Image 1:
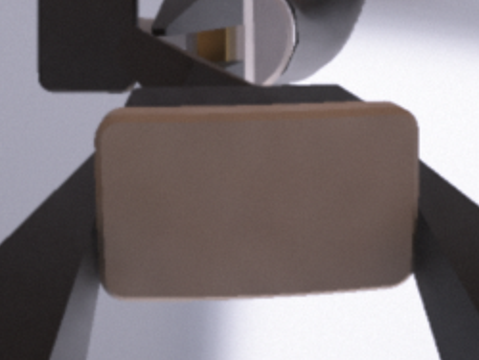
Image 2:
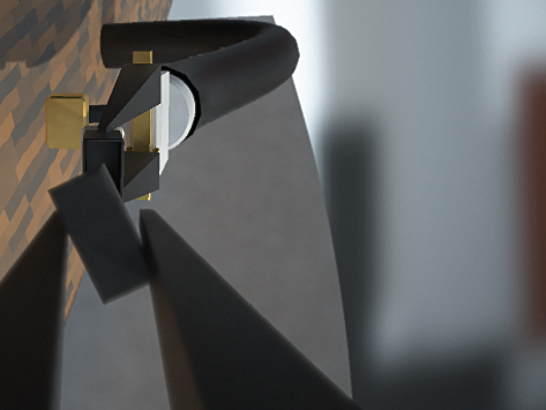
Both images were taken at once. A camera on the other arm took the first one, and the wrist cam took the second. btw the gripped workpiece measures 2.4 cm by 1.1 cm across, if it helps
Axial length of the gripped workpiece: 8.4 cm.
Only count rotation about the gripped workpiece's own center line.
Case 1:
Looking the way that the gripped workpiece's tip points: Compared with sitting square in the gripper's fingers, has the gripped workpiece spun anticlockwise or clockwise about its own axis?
Anticlockwise
